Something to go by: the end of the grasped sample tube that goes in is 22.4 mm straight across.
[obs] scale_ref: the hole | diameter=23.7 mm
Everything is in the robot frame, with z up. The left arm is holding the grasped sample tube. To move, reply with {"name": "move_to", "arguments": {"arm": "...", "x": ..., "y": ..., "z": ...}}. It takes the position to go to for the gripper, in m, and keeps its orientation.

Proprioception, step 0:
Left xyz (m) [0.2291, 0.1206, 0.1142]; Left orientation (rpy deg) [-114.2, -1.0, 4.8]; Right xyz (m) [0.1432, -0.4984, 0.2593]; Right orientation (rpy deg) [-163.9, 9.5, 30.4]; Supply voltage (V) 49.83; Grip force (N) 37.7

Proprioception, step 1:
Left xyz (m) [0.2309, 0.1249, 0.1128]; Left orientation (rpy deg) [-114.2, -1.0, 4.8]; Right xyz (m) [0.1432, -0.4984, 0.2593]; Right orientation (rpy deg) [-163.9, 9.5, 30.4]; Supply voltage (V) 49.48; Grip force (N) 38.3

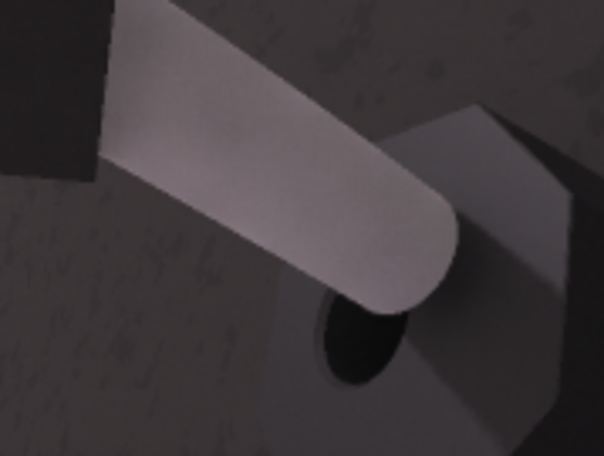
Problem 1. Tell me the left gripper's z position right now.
0.1128
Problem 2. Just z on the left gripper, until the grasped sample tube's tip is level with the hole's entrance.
{"name": "move_to", "arguments": {"arm": "left", "x": 0.2309, "y": 0.1249, "z": 0.1086}}
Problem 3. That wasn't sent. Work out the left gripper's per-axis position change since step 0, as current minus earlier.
[0.0018, 0.0043, -0.0014]
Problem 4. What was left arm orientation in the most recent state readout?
[-114.2, -1.0, 4.8]
